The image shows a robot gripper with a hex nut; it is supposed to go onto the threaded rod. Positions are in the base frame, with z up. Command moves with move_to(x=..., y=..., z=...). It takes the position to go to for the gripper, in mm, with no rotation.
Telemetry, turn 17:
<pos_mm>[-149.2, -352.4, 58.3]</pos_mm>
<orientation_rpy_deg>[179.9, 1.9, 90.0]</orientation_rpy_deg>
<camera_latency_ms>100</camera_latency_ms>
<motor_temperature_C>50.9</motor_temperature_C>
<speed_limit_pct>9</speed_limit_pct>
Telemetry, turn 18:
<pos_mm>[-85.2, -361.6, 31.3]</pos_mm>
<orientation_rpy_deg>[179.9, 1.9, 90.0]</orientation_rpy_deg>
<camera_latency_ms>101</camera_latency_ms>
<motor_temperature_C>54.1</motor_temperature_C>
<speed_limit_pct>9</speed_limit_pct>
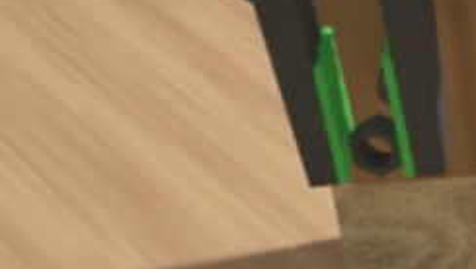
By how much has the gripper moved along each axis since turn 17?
[64.0, -9.2, -27.0]
